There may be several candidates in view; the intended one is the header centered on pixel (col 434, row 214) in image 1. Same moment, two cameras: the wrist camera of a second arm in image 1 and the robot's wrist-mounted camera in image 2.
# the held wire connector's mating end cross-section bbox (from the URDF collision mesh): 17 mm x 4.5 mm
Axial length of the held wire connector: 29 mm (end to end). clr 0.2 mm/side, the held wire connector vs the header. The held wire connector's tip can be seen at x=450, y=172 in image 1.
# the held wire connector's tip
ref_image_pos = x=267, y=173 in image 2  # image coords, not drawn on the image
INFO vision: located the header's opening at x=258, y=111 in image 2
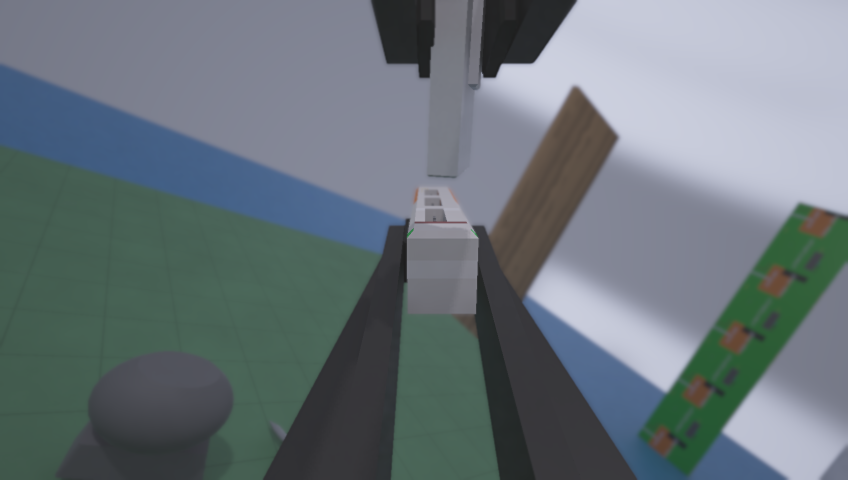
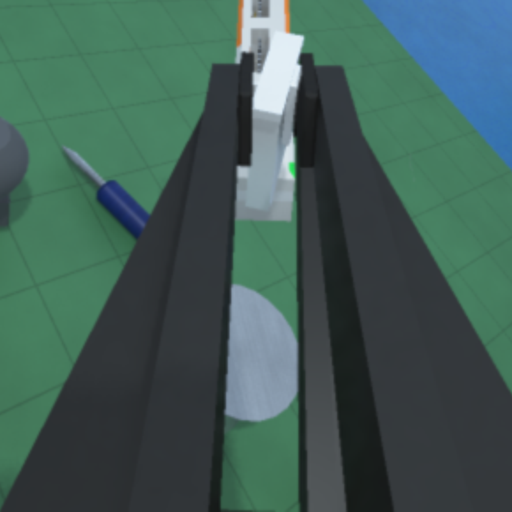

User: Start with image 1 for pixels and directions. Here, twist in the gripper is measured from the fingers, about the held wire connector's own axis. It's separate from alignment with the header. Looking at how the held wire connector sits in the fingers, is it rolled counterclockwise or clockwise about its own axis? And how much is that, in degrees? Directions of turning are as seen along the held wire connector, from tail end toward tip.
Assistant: 13 deg clockwise
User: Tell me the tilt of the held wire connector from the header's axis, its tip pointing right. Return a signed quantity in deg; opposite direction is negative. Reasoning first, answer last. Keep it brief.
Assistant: Tip at x=450, y=172
20 mm back along its center line: x=457, y=37
If it were straight, that would be at x=452, y=38
The difference has a component of 5.0 px right
At about 6.64 px/mm, that's 5.0 / 6.64 = 0.8 mm
Its tail end leans asin(0.8 / 20) = 2° that way, so its tip points left
Answer: -2
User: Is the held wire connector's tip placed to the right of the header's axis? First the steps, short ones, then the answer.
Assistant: Tip at x=450, y=172, header at x=434, y=214
Gap along the axis ≈ 12.2 mm
Pushed straight in, it lands at x=449, y=244
Its miss has a component of 14.3 px right
Scale that way ≈ 4.81 px/mm
Offset = 14.3 / 4.81 = 3.0 mm
Answer: Yes
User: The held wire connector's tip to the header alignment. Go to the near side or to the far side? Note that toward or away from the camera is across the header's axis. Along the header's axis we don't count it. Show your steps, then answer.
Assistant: Image 1: tip at x=450, y=172, header at x=434, y=214
Image 2: tip at x=267, y=173, header at x=258, y=111
Let g be the gap along the axis, d the offset away from image 1's camera, and s the offset to the right in image 1
s ≈ 3.0 mm
In image 1 it looks 7.0 mm out along the axis: 0.98 g + 0.18 d = 7.0
In image 2 it looks -12.2 mm out along the axis: 0.68 g + 0.73 d - 0.03 s = -12.2
Solving: g = 12.3 mm, d = -28.0 mm
Answer: Far side
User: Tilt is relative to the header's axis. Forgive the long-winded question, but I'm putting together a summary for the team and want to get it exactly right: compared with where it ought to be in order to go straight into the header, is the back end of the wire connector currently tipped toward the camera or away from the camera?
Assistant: Toward
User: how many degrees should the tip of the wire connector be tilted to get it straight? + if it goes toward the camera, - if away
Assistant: +2°
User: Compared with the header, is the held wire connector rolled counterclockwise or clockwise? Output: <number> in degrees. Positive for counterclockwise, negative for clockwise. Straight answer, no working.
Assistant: -13
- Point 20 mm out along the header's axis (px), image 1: x=435, y=129
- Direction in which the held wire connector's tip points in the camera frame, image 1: [-0.04, 0.96, 0.28]
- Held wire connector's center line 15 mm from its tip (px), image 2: x=272, y=124
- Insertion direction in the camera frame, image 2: [0.00, 0.71, 0.71]
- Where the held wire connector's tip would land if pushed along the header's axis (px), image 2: x=265, y=210
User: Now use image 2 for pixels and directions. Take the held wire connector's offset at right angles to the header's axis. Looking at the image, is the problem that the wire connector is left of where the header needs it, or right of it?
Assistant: It's right of it.
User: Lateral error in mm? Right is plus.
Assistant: 2.3 mm
